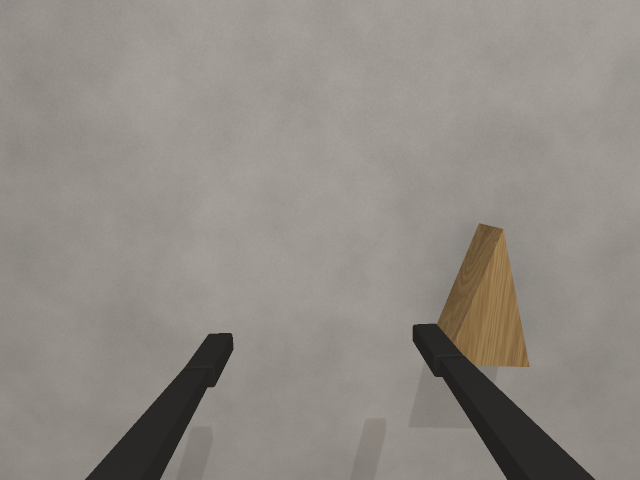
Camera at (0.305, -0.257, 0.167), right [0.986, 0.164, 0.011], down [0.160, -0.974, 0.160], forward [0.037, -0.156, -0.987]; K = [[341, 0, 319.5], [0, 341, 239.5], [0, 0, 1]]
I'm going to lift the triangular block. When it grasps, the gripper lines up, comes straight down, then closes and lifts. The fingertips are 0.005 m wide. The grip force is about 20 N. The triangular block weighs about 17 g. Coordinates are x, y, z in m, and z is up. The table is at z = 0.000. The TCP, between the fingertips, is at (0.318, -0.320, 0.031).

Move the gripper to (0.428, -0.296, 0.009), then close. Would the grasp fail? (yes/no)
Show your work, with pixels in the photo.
Open fingertips: (474, 309) and (630, 302)
Their height above the table: 0.009 m
Way in: a finger hits the triangular block at (484, 311).
Answer: yes
